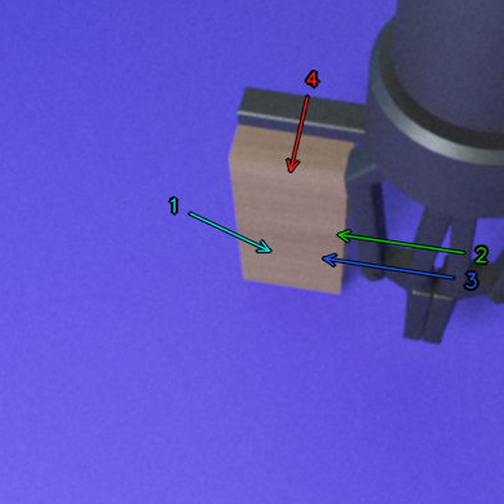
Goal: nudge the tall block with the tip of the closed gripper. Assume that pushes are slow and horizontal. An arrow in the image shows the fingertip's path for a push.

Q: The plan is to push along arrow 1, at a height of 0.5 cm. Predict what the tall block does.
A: It slides along with almost no turn.

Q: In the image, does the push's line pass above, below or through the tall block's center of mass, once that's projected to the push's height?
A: Through it

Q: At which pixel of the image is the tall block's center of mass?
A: (293, 214)

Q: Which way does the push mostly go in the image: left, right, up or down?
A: right

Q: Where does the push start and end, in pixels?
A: From (190, 213) to (269, 250)
